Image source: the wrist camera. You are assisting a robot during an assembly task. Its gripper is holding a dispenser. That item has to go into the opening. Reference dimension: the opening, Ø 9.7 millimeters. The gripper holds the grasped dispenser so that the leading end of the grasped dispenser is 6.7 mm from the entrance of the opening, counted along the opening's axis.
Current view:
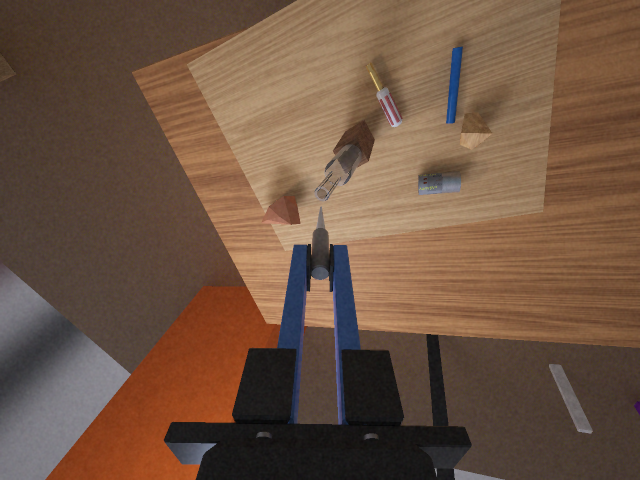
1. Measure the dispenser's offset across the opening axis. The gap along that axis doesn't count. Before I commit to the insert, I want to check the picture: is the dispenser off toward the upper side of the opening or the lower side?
It's off toward the lower side in the picture.
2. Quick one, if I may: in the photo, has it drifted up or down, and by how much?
Down, 10 mm
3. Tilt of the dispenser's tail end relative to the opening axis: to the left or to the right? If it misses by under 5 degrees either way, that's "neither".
right
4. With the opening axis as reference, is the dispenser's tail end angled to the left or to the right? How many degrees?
right, 16 degrees
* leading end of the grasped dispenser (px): (321, 207)
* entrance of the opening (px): (321, 194)
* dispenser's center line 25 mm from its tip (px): (320, 220)
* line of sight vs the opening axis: 28 degrees
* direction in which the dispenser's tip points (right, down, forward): [0.01, -0.56, 0.83]
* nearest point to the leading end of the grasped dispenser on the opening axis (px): (319, 196)
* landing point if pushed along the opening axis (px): (323, 204)
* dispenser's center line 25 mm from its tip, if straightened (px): (312, 219)
